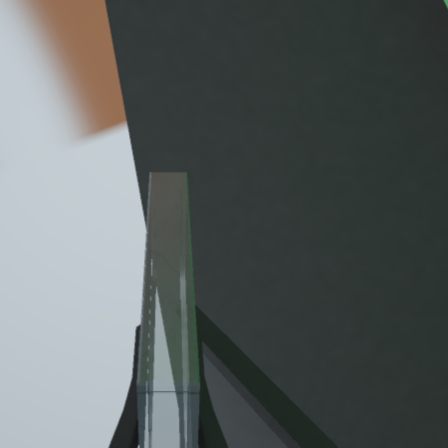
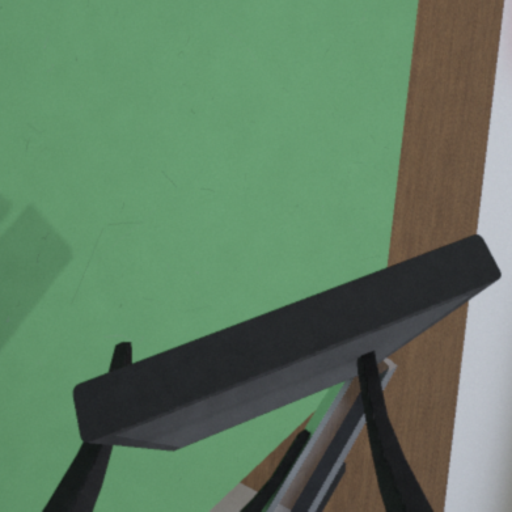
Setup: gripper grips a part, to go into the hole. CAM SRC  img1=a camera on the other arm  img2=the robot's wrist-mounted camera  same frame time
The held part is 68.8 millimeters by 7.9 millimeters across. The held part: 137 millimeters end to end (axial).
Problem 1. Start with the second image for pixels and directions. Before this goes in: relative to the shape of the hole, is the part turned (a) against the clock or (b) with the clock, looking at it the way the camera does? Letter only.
b
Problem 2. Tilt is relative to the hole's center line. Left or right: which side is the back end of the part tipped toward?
Left
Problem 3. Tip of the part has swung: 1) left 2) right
2
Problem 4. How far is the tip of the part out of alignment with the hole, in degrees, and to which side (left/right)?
5 degrees, right
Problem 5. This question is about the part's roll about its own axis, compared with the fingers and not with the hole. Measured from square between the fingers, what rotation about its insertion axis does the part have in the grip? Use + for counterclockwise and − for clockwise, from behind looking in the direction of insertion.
21°
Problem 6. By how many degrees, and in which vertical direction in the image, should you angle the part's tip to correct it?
4° down
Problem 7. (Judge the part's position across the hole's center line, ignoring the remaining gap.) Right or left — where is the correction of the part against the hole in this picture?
Right
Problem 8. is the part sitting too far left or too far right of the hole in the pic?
too far left
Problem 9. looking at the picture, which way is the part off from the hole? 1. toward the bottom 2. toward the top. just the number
2
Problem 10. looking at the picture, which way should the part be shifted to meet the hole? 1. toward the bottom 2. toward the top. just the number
1
